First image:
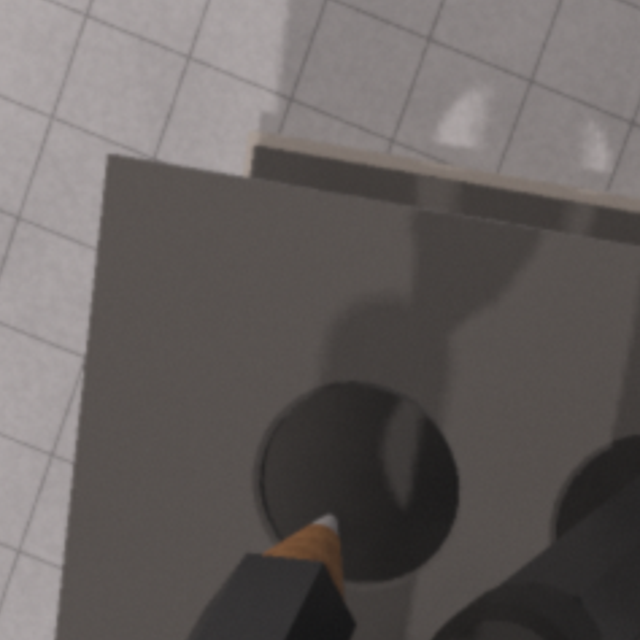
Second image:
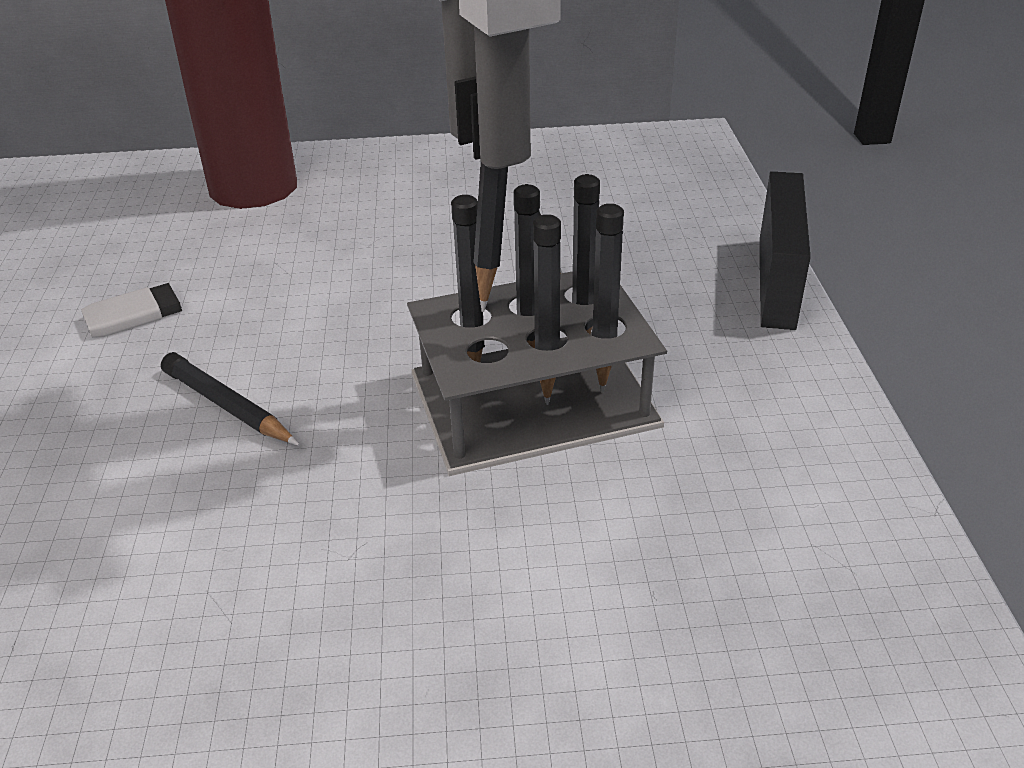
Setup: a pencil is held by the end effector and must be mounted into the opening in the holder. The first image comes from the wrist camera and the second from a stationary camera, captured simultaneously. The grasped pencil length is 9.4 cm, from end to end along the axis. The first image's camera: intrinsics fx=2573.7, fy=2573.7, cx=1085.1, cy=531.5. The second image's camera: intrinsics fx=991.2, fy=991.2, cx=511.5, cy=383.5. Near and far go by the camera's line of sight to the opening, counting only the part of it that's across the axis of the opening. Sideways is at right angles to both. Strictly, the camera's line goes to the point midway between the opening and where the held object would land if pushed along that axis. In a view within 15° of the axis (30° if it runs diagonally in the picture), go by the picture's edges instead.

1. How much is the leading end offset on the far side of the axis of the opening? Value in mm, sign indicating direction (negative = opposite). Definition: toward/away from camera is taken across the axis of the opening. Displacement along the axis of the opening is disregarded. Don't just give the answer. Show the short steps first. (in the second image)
The second image: leading end at (483, 311), opening at (487, 349)
The first image: leading end at (329, 521), opening at (358, 486)
Let g be the gap along the axis, d the offset away from the second image's camera, and s the offset to the right in the second image
s ≈ -1.1 mm
In the second image it looks 15.8 mm out along the axis: 0.8 g + 0.6 d = 15.8
In the first image it looks 3.2 mm out along the axis: 0.32 g - 0.6 d + 0.73 s = 3.2
Solving: g = 17.7 mm, d = 2.8 mm
Final answer: 2.8

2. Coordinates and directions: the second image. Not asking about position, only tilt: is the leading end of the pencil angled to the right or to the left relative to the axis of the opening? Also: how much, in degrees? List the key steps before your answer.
Leading end at (483, 311)
50 mm back along its center line: (492, 193)
If it were straight, that would be at (477, 202)
The difference has a component of 15.3 px to the right
At about 2.61 px/mm, that's 15.3 / 2.61 = 5.9 mm
Its tail end leans asin(5.9 / 50) = 7° that way, so its leading end points to the left
Final answer: 7° left

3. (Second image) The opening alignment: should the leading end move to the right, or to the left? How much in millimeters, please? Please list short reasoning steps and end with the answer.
Leading end at (483, 311), opening at (487, 349)
Gap along the axis ≈ 17.7 mm
Pushed straight in, it lands at (484, 345)
Its miss has a component of 2.7 px to the left
Scale that way ≈ 2.38 px/mm
Offset = 2.7 / 2.38 = 1.1 mm
Final answer: 1.1 mm right

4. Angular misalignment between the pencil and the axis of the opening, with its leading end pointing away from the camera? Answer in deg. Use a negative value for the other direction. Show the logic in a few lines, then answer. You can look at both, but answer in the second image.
If it were straight, the pencil would be seen about 55° from end-on
It's seen about 66° from end-on
Its tail end leans 66 - 55 = 11° further from the camera, so its leading end points nearer to the camera
Final answer: -11
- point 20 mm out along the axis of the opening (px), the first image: (284, 524)
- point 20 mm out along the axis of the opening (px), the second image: (485, 310)
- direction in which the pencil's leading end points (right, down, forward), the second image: [-0.08, 0.88, 0.47]
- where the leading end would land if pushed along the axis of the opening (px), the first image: (391, 488)
